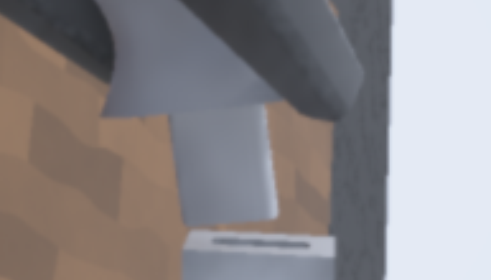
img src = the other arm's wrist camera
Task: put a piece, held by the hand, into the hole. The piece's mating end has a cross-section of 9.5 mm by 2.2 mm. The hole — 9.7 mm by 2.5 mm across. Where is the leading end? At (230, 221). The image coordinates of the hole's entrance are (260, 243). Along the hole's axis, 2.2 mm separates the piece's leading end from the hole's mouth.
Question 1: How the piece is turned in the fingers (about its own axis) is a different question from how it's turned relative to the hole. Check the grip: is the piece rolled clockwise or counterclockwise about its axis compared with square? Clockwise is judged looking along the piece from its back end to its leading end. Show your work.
Across its leading end, its midline runs from (186, 224) to (275, 217)
Square in the fingers, that would run from (197, 219) to (265, 222)
So it's rolled about 29° counterclockwise
Answer: Counterclockwise
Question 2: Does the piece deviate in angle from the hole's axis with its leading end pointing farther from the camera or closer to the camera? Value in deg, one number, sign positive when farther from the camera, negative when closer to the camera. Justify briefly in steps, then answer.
Leading end at (230, 221)
10 mm back along its center line: (216, 118)
If it were straight, that would be at (233, 118)
The difference has a component of 1.0 px farther from the camera
At about 1.79 px/mm, that's 1.0 / 1.79 = 0.6 mm
Its back end leans asin(0.6 / 10) = 3° that way, so its leading end points closer to the camera
Answer: -3
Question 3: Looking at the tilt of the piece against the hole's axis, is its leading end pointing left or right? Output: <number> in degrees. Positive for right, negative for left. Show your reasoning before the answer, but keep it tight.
Leading end at (230, 221)
10 mm back along its center line: (216, 118)
If it were straight, that would be at (233, 118)
The difference has a component of 17.3 px left
At about 10.58 px/mm, that's 17.3 / 10.58 = 1.6 mm
Its back end leans asin(1.6 / 10) = 9° that way, so its leading end points right
Answer: 9
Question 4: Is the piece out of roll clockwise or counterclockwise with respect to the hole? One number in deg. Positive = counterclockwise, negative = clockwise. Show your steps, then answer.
Across its leading end, its midline runs from (186, 224) to (275, 217)
Matched to the hole, that would run from (184, 226) to (276, 215)
So it's rolled about 8° clockwise
Answer: -8
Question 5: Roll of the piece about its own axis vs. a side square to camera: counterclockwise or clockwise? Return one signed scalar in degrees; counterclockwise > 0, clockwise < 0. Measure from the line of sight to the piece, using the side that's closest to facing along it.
-14
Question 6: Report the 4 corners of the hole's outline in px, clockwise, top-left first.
(212, 237), (310, 242), (310, 249), (209, 244)
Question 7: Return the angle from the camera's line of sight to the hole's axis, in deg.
74
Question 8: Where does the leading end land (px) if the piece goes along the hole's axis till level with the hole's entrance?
(229, 243)
